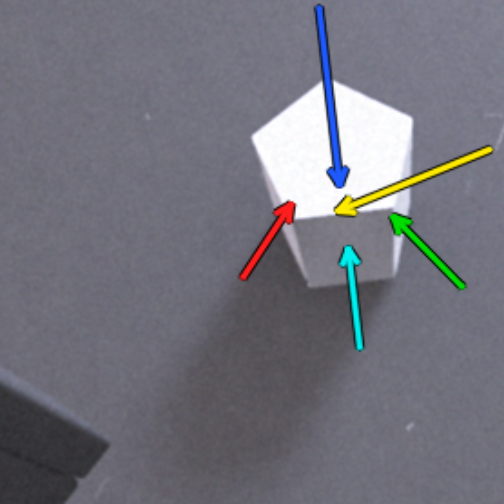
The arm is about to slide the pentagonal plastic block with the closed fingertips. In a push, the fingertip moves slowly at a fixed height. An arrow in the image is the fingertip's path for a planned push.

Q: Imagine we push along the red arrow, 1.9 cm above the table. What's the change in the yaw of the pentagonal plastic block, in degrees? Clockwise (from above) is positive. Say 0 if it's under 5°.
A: 14
